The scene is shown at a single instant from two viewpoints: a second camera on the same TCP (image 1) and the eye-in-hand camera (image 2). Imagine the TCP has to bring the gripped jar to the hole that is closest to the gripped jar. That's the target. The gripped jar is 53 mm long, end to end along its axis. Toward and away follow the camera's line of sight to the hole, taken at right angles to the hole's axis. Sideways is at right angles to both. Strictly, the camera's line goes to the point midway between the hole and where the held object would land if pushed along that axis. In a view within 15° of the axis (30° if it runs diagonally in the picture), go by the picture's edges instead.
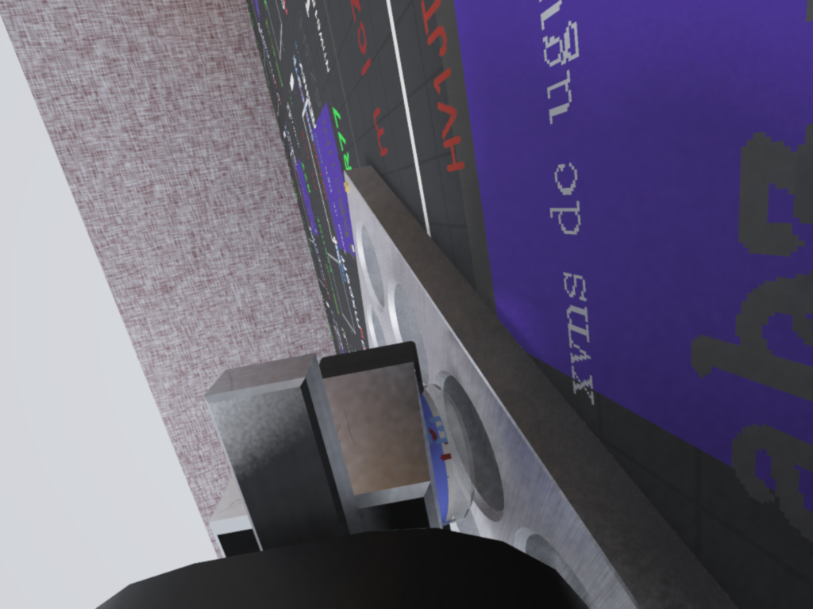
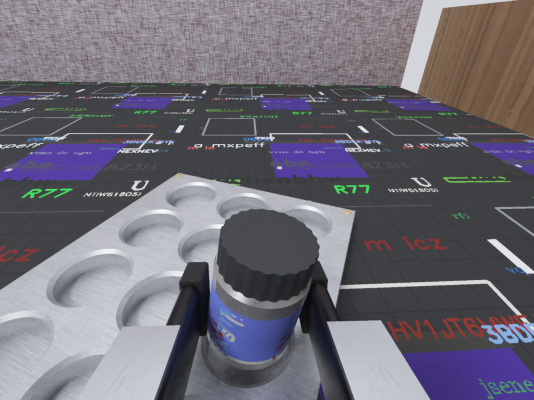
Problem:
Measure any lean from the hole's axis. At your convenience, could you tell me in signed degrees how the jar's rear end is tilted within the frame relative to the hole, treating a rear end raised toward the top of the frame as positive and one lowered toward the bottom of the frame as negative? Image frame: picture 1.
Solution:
+7°

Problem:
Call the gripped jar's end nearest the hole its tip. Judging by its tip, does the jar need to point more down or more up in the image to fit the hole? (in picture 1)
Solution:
up

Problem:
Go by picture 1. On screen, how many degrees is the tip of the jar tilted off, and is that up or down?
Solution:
7°, down

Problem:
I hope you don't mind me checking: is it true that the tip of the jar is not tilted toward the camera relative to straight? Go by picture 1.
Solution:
Yes

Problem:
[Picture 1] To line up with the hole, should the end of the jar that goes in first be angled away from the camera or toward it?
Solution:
toward

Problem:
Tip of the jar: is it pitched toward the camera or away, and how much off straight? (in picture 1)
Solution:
Away, 5°
